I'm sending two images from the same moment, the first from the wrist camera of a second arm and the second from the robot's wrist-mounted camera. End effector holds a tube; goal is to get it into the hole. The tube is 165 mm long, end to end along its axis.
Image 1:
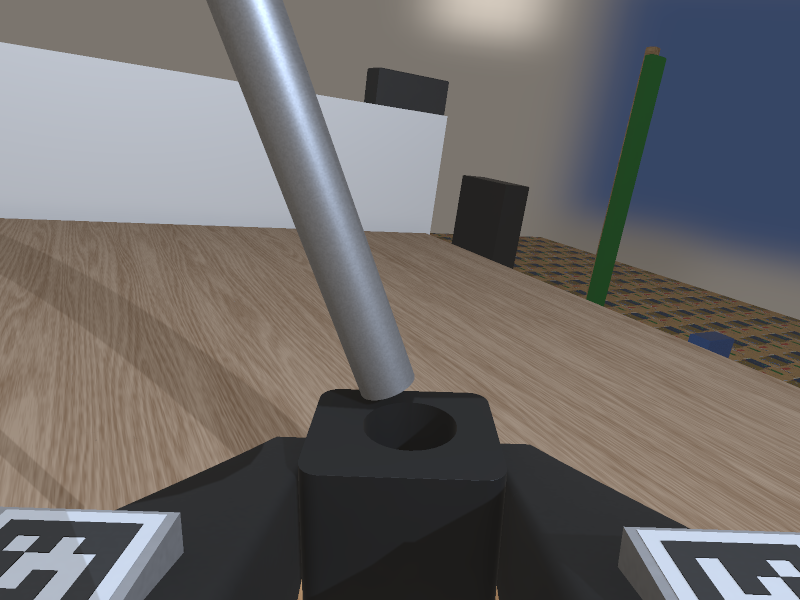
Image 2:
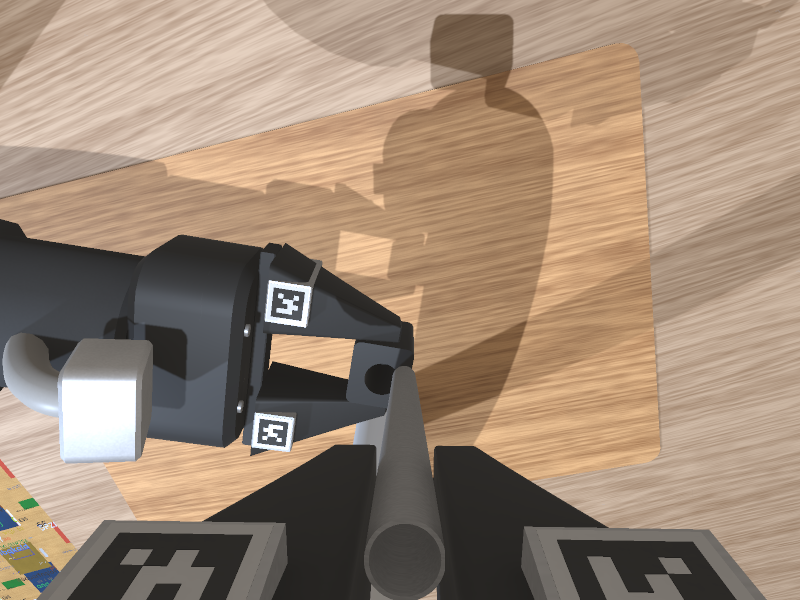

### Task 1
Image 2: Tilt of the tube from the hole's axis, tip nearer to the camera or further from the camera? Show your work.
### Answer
If it were straight, the tube would be seen about 27° from end-on
It's seen about 7° from end-on
Its back end leans 27 - 7 = 20° nearer to the camera, so its tip points further from the camera
Final answer: further

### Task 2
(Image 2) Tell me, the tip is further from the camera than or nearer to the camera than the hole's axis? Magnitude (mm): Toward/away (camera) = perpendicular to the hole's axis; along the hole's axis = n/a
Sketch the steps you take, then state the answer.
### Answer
Image 2: tip at [404, 377], hole at [381, 379]
Image 1: tip at [387, 384], hole at [409, 424]
Let g be the gap along the axis, d the offset away from image 2's camera, and s the offset to the right in image 2
s ≈ 9.4 mm
In image 2 it looks -1.7 mm out along the axis: 0.46 g + 0.89 d - 0.04 s = -1.7
In image 1 it looks 6.6 mm out along the axis: 0.87 g + 0.06 d + 0.49 s = 6.6
Solving: g = 2.5 mm, d = -2.8 mm
Final answer: 2.8 mm nearer

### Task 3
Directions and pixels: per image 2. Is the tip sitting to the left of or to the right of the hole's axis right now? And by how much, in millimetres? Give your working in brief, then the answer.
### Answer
Tip at [404, 377], hole at [381, 379]
Gap along the axis ≈ 2.5 mm
Pushed straight in, it lands at [404, 374]
Its miss has a component of 22.1 px to the right
Scale that way ≈ 2.36 px/mm
Offset = 22.1 / 2.36 = 9.4 mm
Final answer: 9.4 mm right
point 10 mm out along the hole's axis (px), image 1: [411, 365]
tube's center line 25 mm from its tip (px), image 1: [337, 248]
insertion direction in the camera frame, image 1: [-0.02, 0.96, 0.29]
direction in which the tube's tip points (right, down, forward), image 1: [0.31, 0.90, 0.32]
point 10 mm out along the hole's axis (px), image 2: [380, 390]
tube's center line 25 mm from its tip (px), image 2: [404, 386]
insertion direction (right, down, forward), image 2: [0.02, -0.32, 0.95]
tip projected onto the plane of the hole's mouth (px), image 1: [387, 397]

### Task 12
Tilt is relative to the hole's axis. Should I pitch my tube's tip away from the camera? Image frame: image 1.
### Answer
No.
